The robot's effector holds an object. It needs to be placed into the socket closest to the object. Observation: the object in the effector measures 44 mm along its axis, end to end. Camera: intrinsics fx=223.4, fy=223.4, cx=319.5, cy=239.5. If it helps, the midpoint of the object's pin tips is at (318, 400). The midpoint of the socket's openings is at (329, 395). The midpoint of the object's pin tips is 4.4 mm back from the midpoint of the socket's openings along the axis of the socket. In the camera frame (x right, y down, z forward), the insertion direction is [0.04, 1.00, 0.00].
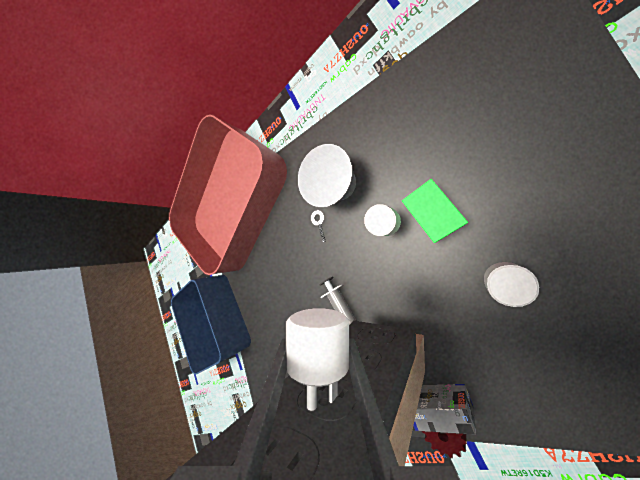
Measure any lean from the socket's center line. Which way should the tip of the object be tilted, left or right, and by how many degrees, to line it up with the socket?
Right, 2.2 degrees
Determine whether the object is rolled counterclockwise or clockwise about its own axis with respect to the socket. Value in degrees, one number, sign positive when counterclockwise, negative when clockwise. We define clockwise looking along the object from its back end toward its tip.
-0.8
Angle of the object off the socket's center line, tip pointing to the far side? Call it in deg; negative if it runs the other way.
0.2
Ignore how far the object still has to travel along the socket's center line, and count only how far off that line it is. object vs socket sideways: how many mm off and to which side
6.1 mm, left
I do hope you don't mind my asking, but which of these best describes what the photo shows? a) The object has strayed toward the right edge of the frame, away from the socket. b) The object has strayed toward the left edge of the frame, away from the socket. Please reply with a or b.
b
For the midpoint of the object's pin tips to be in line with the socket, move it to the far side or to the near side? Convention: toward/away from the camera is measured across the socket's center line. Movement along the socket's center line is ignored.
far side
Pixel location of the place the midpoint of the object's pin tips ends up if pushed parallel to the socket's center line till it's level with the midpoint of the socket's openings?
(318, 409)
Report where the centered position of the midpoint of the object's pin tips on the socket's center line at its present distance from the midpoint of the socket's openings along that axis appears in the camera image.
(328, 387)
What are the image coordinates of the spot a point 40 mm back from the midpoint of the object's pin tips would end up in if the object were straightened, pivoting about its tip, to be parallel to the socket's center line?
(315, 324)
